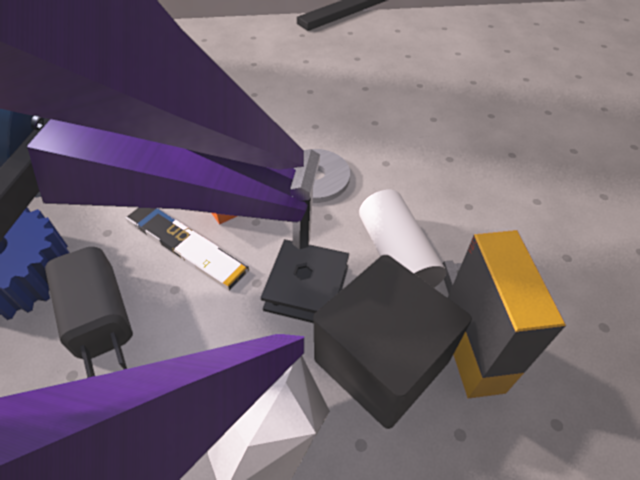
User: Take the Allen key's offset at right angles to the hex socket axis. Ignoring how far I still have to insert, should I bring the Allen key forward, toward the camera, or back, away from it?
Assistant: I should bring it forward.
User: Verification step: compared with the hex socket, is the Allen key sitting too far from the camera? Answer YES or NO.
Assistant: YES
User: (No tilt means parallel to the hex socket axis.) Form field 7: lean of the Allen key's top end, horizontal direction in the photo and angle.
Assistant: Right, 2°
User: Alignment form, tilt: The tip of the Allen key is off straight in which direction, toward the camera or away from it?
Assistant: The tip is off straight by 8° away from the camera.
